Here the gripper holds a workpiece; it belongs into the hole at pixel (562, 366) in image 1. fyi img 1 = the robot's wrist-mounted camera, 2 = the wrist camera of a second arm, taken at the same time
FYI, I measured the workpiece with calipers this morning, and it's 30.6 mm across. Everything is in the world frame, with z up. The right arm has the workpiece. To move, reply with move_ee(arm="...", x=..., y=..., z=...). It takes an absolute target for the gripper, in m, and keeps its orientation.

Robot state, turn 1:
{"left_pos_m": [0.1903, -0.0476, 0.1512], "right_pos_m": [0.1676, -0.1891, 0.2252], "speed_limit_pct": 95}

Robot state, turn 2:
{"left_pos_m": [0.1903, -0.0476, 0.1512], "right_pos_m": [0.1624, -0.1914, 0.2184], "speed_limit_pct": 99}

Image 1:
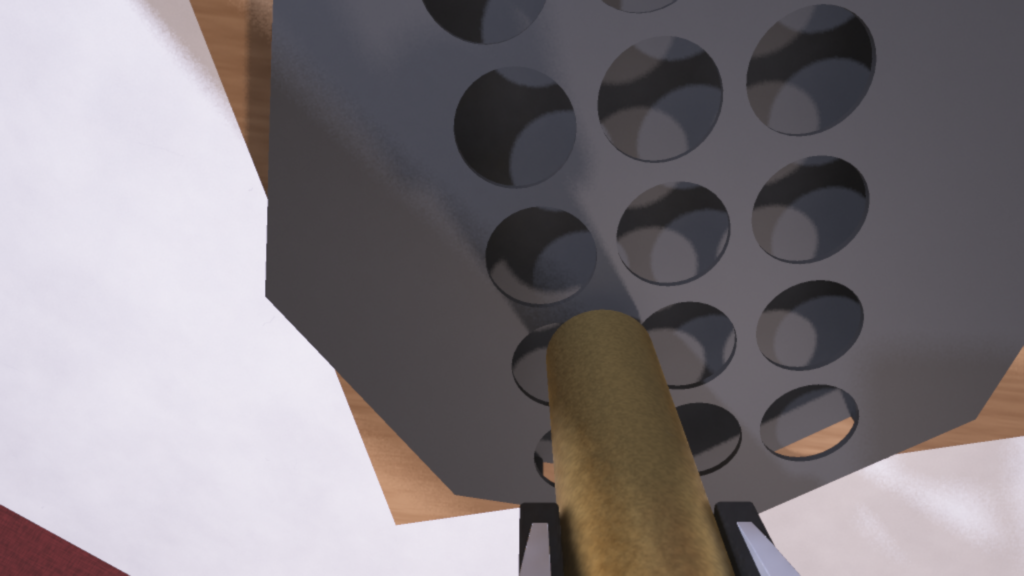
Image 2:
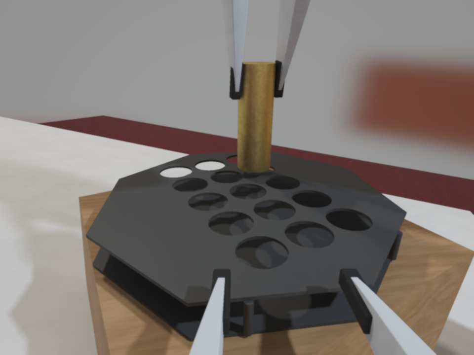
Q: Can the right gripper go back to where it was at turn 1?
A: move_ee(arm="right", x=0.1676, y=-0.1891, z=0.2252)

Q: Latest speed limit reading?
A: 99%
